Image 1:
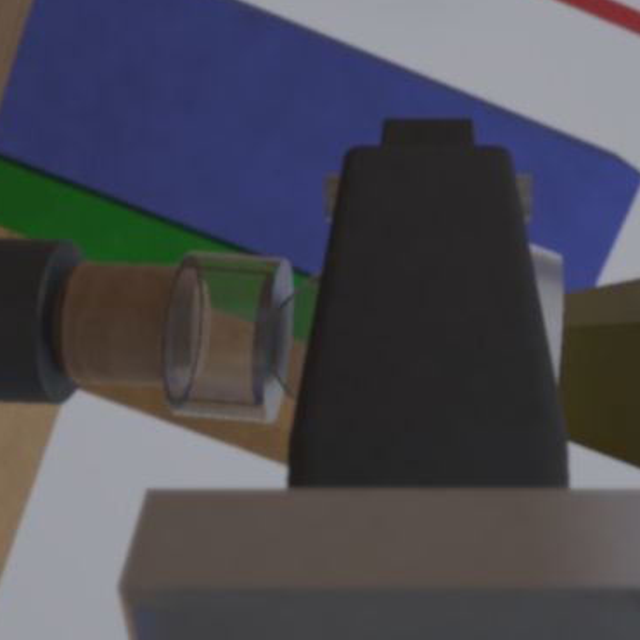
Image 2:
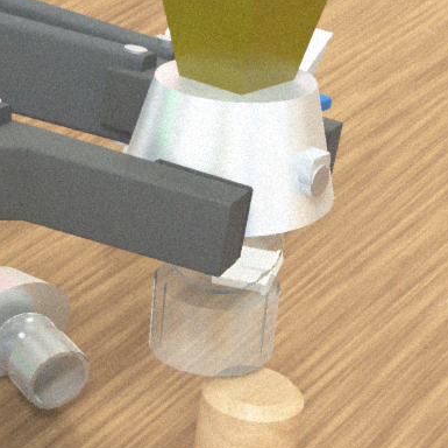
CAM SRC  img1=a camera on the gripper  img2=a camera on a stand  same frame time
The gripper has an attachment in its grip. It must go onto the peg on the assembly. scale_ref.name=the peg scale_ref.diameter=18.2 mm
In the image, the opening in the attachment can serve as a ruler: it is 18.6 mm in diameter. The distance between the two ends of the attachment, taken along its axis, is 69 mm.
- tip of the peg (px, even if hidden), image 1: [200, 327]
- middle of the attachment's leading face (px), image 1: [183, 332]
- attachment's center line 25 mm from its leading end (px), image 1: [363, 347]
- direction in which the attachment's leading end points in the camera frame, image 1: [-1.00, -0.08, 0.03]
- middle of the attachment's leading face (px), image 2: [211, 346]
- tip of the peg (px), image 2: [255, 385]
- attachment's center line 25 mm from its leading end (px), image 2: [223, 220]
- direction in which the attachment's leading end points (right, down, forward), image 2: [-0.13, 0.90, 0.42]
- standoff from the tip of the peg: 1 mm
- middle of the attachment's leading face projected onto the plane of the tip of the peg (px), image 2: [210, 350]
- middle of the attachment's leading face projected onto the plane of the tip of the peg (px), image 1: [179, 331]

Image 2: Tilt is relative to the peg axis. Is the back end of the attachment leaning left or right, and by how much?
Left, 3°

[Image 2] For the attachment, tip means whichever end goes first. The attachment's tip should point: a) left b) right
a

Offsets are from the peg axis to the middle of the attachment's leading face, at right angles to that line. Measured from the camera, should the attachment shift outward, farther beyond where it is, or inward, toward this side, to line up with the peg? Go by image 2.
Inward

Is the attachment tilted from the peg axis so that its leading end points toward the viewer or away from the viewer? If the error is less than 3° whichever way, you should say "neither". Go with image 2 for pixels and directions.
neither

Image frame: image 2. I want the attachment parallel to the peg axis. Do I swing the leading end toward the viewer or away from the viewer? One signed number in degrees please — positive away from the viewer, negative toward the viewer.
-1

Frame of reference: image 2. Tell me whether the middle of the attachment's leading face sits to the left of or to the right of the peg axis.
left
